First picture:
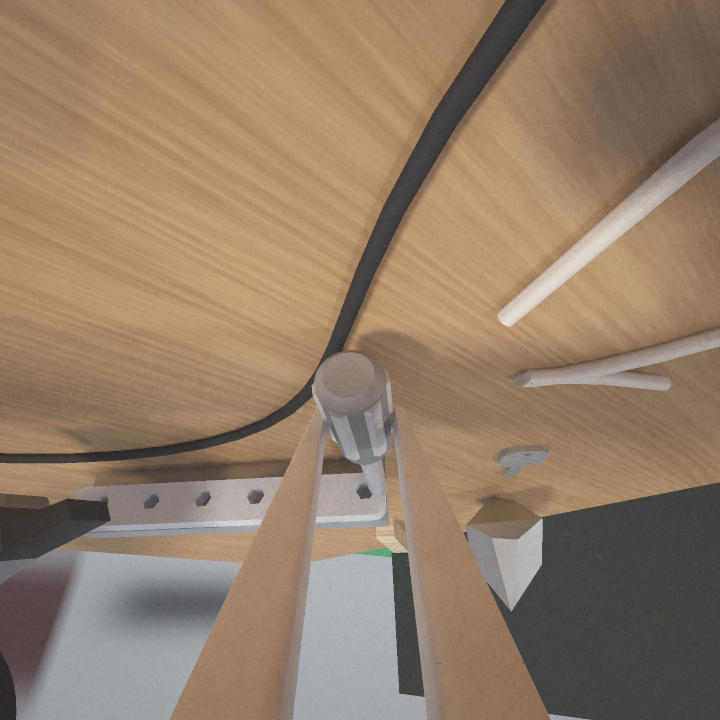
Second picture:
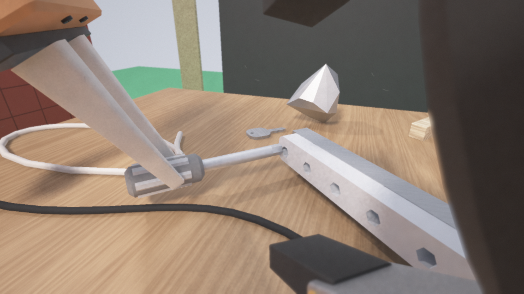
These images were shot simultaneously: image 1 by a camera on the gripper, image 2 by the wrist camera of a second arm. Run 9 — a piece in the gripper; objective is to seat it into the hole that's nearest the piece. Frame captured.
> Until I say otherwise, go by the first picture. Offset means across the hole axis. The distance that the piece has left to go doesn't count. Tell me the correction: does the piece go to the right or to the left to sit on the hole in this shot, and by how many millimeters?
To the left, 7 millimeters
